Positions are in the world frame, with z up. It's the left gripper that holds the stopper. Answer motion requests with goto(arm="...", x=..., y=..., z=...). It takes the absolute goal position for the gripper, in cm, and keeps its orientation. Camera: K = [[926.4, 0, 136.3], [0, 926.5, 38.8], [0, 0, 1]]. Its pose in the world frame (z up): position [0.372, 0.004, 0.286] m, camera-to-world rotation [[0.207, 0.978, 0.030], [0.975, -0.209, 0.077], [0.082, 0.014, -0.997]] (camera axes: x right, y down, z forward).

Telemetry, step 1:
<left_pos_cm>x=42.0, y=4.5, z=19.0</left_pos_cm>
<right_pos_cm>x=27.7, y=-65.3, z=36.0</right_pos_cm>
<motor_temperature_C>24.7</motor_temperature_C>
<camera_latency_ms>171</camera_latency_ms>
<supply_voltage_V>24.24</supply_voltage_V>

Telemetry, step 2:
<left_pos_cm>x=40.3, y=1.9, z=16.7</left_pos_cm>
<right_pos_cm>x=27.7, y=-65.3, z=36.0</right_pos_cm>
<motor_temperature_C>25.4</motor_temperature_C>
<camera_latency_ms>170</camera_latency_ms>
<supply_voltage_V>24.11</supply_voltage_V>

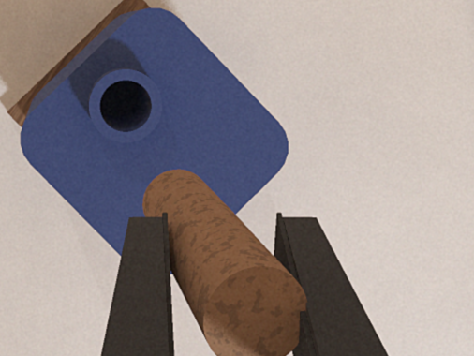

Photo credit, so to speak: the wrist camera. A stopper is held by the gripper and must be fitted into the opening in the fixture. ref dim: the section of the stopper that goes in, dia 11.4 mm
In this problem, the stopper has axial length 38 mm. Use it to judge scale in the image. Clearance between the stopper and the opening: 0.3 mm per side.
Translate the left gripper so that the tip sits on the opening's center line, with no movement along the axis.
goto(arm="left", x=39.5, y=1.8, z=16.7)

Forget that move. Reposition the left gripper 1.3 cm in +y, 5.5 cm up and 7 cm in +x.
goto(arm="left", x=47.3, y=3.2, z=22.2)
